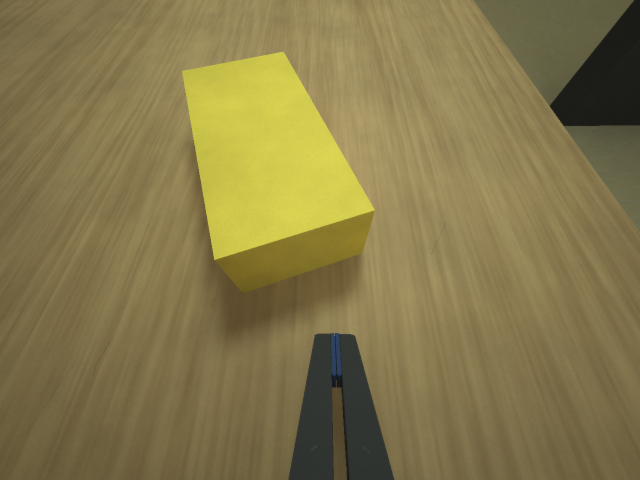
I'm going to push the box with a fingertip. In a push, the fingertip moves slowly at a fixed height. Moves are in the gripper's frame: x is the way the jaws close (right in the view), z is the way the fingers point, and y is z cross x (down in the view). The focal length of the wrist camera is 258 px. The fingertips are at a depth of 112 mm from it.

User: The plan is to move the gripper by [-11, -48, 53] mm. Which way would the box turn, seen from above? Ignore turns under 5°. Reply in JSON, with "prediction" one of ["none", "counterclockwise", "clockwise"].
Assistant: {"prediction": "counterclockwise"}

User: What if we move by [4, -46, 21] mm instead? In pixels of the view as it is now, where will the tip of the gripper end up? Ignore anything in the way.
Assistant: [344, 223]
